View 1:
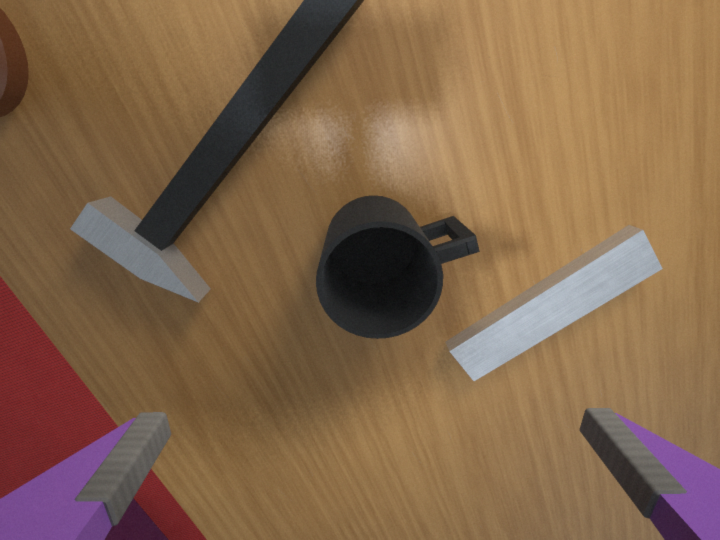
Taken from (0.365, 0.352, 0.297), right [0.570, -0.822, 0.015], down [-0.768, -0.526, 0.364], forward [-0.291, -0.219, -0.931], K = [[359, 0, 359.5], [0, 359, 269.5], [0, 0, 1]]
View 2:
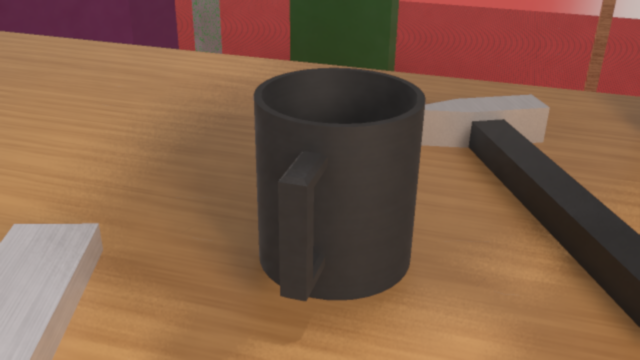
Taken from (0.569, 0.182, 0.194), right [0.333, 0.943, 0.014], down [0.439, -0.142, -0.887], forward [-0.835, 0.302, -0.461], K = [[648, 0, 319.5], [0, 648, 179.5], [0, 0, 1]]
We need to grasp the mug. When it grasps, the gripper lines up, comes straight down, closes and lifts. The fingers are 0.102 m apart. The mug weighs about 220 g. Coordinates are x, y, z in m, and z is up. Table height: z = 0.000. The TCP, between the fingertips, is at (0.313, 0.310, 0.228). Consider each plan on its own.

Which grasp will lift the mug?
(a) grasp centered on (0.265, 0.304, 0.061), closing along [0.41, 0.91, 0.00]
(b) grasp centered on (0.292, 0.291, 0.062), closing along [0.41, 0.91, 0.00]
(b)
